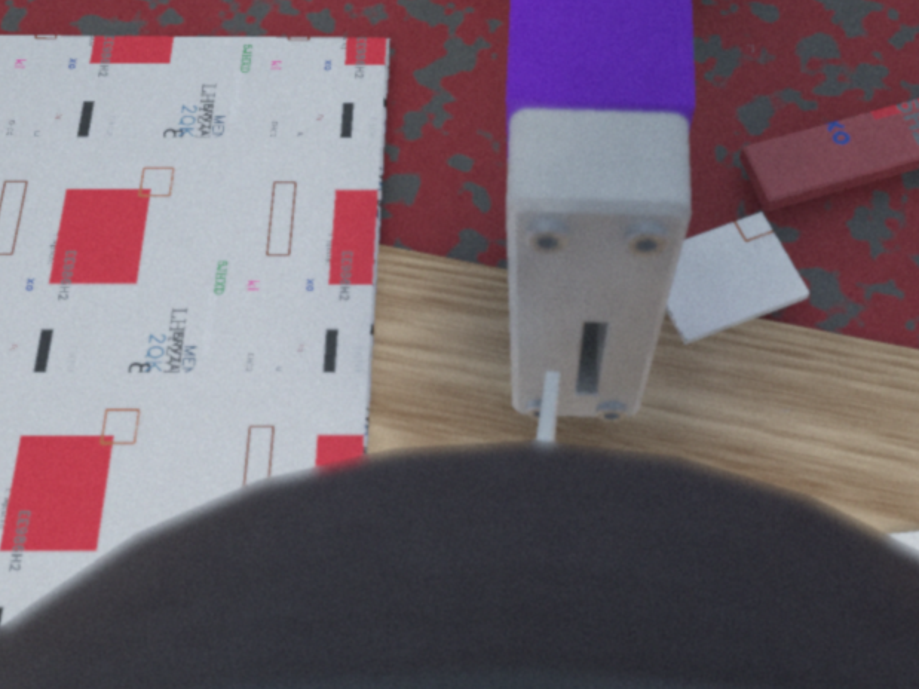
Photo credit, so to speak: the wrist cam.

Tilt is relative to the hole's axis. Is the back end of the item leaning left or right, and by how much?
Left, 6.0°

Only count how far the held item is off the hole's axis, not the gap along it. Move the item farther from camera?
No

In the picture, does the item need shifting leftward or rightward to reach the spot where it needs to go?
It needs shifting rightward.
